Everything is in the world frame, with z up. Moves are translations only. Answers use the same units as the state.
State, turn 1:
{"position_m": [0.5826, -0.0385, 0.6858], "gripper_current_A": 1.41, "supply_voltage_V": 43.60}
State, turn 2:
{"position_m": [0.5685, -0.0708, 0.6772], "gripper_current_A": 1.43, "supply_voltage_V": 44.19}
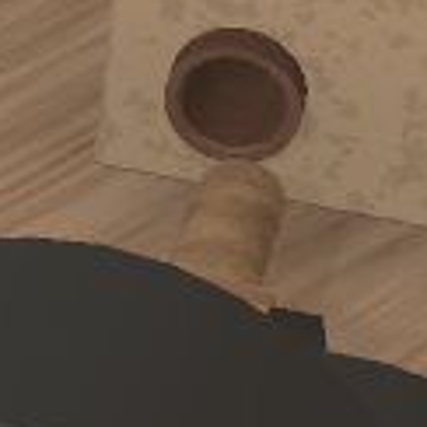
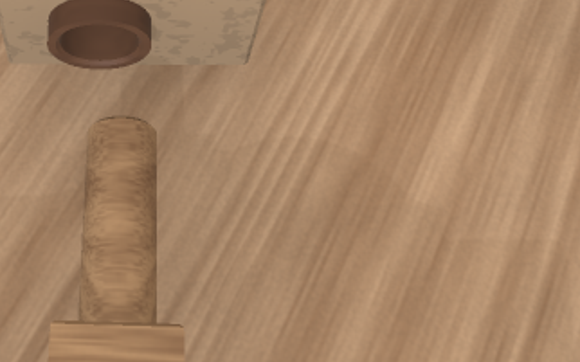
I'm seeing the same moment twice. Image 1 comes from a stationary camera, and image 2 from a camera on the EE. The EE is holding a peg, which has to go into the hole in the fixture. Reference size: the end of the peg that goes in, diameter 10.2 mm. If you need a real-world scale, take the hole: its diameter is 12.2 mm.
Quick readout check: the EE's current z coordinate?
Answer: 0.6772
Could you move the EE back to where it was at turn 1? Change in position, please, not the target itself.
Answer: [0.0141, 0.0323, 0.0086]
